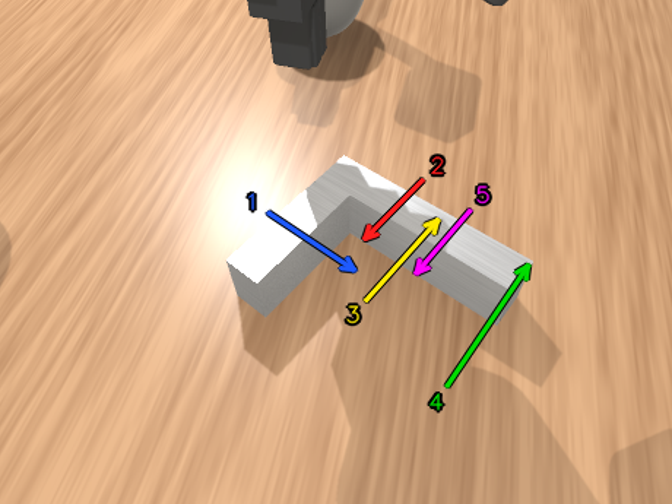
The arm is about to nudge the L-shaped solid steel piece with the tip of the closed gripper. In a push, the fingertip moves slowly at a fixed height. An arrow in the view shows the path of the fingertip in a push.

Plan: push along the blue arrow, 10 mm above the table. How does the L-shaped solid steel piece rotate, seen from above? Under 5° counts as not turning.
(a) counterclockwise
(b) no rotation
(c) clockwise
a

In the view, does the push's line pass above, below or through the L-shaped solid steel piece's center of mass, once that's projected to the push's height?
Below it

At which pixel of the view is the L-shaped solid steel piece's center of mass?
[369, 239]

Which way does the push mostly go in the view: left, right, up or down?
right

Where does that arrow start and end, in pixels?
From [268, 213] to [354, 269]
